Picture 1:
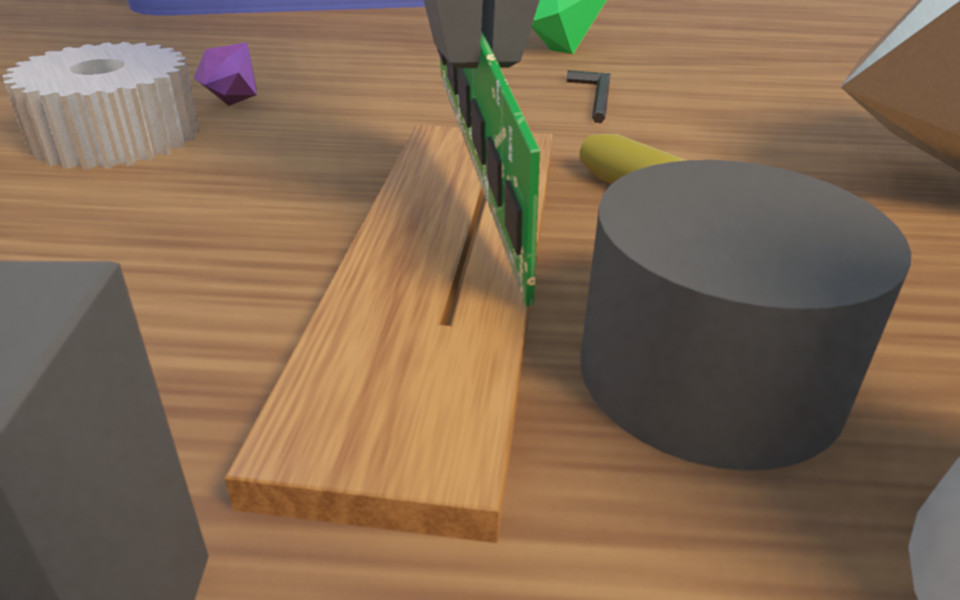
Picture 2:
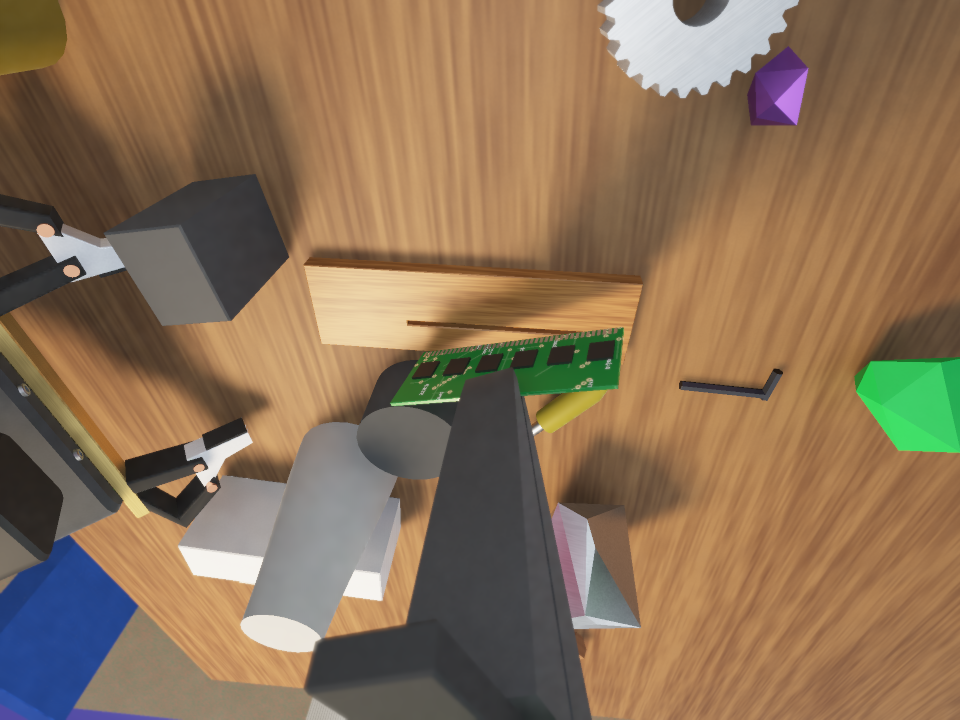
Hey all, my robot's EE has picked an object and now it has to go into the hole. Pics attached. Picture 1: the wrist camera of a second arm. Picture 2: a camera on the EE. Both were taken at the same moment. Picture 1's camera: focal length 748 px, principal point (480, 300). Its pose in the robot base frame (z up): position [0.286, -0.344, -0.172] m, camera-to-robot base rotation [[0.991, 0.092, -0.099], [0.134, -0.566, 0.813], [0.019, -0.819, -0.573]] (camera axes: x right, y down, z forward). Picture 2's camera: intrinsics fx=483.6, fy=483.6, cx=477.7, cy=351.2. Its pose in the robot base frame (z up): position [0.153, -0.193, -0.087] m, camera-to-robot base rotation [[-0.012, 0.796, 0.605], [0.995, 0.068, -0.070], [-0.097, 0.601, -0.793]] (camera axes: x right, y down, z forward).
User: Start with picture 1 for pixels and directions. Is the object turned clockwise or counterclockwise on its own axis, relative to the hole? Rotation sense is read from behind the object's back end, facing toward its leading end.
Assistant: counterclockwise
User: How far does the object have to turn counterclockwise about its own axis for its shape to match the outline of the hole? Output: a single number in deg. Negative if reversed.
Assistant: -20
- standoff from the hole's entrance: 9 mm
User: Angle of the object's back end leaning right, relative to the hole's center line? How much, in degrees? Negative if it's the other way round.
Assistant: -2
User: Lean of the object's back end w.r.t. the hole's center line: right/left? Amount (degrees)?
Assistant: left, 2 degrees
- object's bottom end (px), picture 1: (479, 173)
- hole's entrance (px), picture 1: (477, 213)
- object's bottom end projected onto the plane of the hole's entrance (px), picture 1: (478, 207)
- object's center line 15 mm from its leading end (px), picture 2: (505, 364)
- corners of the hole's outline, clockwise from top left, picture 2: (411, 321), (609, 334), (608, 338), (411, 325)
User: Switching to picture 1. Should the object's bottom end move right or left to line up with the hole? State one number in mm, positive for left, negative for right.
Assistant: 0
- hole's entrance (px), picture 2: (508, 329)
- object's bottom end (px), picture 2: (515, 342)
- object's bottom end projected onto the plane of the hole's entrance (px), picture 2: (515, 330)
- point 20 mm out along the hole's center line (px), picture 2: (506, 359)
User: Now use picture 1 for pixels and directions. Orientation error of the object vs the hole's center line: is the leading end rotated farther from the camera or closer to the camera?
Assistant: farther
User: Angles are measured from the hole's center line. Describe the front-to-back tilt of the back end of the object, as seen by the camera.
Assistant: Leaning toward the camera
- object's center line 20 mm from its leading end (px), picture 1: (477, 93)
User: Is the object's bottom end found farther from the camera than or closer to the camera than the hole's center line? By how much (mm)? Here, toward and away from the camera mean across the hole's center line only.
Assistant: farther, 3 mm
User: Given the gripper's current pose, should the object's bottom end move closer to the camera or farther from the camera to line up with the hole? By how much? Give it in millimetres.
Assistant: closer, 3 mm
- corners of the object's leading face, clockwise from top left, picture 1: (442, 83), (448, 82), (531, 298), (522, 299)
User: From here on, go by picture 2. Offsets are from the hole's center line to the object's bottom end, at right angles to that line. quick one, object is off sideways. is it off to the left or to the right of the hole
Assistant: to the right
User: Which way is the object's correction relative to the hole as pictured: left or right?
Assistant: Left
